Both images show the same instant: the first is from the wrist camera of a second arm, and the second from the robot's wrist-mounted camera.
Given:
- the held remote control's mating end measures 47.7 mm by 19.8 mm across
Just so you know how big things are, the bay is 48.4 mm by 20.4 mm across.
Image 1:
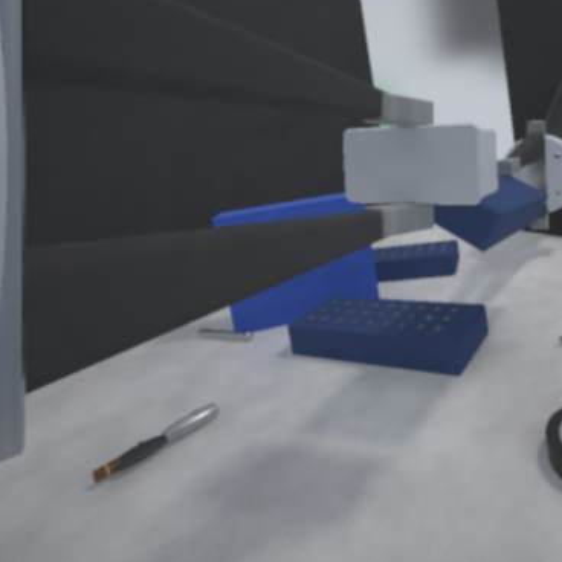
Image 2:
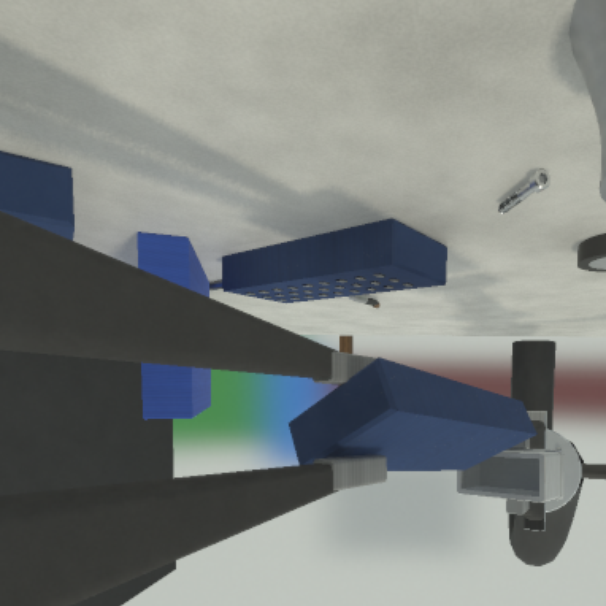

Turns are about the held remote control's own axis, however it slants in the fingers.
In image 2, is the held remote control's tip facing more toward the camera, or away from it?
away

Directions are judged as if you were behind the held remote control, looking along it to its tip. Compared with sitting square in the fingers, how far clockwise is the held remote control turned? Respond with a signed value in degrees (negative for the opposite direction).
-26.6
